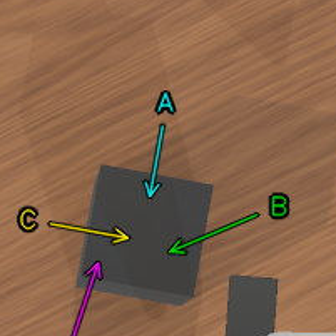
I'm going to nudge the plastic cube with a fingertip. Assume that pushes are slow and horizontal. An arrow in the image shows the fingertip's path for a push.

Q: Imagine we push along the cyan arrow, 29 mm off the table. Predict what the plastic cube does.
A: It slides along with almost no turn.
